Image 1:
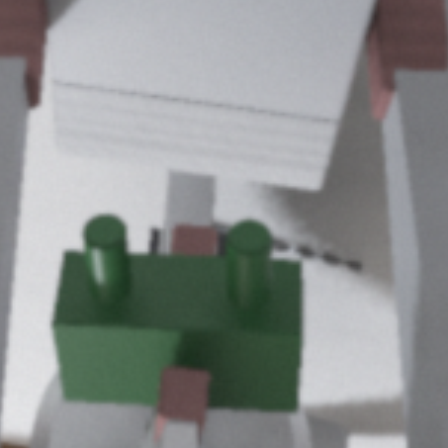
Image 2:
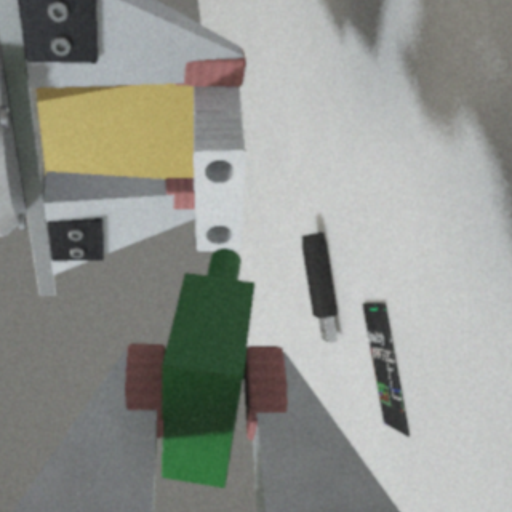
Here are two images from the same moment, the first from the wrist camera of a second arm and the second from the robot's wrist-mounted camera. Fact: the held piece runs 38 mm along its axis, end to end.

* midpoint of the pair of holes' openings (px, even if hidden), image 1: (193, 129)
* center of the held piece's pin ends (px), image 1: (176, 232)
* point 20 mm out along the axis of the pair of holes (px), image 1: (185, 204)
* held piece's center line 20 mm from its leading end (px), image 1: (180, 309)
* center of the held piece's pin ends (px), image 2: (222, 293)
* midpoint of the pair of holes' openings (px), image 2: (219, 205)
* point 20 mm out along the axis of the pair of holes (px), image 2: (221, 262)
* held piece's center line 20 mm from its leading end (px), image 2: (210, 360)
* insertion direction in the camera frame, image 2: [0.01, -0.79, 0.62]
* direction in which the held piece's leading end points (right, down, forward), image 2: [0.17, -0.72, 0.68]
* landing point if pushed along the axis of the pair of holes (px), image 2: (219, 207)
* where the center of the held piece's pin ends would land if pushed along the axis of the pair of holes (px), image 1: (187, 128)

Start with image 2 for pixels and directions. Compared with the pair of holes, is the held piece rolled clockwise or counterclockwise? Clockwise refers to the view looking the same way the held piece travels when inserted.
clockwise

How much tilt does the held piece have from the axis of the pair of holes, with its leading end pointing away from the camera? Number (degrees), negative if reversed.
+6

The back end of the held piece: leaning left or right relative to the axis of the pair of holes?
left

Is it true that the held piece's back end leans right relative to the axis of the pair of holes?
no

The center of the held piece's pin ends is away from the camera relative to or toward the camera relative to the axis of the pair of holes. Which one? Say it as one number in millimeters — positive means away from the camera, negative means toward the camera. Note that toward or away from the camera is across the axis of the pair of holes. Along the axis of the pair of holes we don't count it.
+0.9

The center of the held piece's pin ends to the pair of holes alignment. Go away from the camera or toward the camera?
toward

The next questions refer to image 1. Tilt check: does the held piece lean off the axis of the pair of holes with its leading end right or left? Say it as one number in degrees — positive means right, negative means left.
-5

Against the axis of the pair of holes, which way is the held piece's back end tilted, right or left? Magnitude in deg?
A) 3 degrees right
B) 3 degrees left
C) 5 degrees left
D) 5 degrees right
D

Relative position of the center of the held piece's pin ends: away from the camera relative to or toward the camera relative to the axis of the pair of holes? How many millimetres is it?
0.0 mm
